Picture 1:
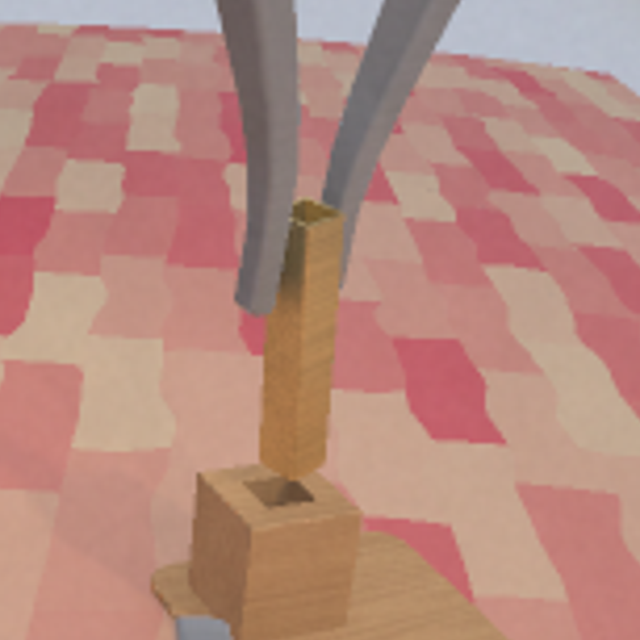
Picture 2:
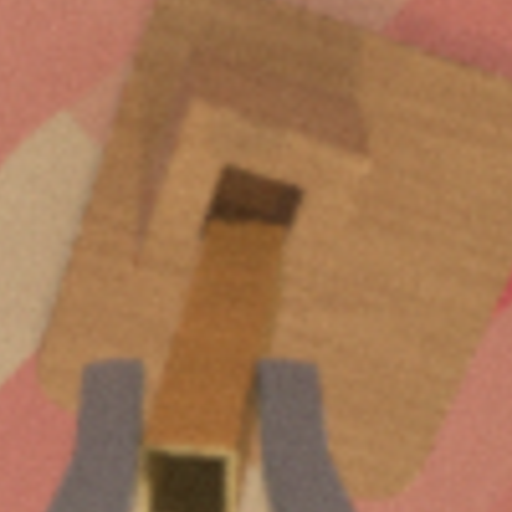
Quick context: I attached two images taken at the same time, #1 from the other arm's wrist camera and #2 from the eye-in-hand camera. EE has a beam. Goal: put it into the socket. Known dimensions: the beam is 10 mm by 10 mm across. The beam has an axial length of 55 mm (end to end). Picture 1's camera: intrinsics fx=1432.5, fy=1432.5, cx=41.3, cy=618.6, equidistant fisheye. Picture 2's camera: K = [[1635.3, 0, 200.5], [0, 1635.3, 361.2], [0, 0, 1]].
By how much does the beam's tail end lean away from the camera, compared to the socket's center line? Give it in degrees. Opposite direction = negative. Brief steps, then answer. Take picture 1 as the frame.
If it were straight, the beam would be seen about 64° from end-on
It's seen about 56° from end-on
Its tail end leans 64 - 56 = 8° toward the camera, so its tip points away from the camera
=> -8
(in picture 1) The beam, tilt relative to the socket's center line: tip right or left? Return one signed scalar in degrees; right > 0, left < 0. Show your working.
Tip at [291, 462]
50 mm back along its center line: [306, 237]
If it were straight, that would be at [317, 225]
The difference has a component of 9.7 px left
At about 5.4 px/mm, that's 9.7 / 5.4 = 1.8 mm
Its tail end leans asin(1.8 / 50) = 2° that way, so its tip points right
=> 2
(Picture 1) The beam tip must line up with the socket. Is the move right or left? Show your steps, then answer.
Tip at [291, 462], socket at [279, 491]
Gap along the axis ≈ 8.0 mm
Pushed straight in, it lands at [287, 497]
Its miss has a component of 9.0 px right
Scale that way ≈ 4.86 px/mm
Offset = 9.0 / 4.86 = 1.9 mm
=> left
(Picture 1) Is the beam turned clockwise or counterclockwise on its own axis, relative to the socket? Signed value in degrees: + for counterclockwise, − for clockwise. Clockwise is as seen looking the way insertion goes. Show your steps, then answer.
Across its tip, its midline runs from [274, 452] to [309, 473]
Matched to the socket, that would run from [280, 449] to [303, 475]
So it's rolled about 18° counterclockwise
=> 18
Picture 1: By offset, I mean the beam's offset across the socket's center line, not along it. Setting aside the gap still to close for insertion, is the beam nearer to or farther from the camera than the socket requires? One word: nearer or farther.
nearer
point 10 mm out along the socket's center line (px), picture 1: [284, 447]
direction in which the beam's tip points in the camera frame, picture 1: [0.04, 0.76, 0.64]
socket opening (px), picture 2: [250, 214]
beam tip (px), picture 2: [246, 257]
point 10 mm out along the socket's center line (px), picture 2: [252, 241]
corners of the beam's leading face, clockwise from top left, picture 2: [208, 220], [285, 225], [283, 294], [208, 289]
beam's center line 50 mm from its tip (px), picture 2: [194, 461]
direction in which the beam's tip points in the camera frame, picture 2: [0.13, -0.48, 0.87]
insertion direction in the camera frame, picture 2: [0.01, -0.43, 0.90]
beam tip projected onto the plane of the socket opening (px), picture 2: [245, 235]
